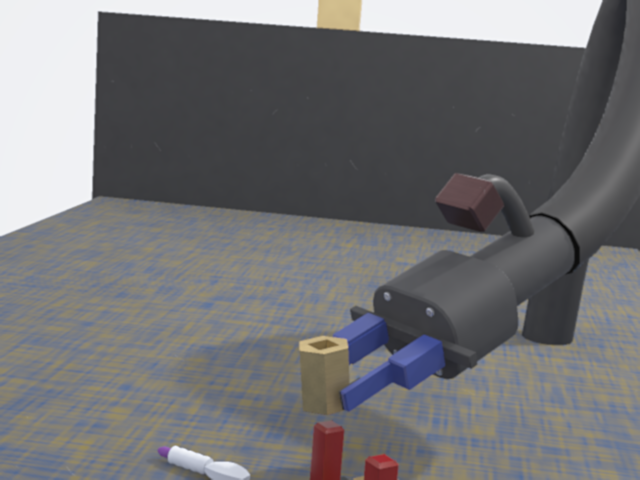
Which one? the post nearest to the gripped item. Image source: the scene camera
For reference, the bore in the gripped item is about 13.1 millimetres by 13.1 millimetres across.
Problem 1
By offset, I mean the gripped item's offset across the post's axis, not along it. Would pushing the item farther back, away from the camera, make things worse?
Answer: Yes
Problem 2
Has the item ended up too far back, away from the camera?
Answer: Yes
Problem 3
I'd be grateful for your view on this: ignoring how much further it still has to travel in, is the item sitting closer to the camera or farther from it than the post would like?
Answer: farther
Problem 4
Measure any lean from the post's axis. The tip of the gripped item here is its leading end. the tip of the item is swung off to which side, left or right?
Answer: right
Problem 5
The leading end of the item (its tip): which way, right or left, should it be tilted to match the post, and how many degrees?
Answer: Left, 7°
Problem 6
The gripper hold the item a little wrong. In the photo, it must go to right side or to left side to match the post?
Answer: Right side
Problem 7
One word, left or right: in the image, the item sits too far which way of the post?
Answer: left
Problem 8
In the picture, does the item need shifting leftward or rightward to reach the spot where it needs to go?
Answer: It needs shifting rightward.
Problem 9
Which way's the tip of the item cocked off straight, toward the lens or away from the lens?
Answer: Away
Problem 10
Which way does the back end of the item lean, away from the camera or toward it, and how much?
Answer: Toward the camera, 2 degrees.
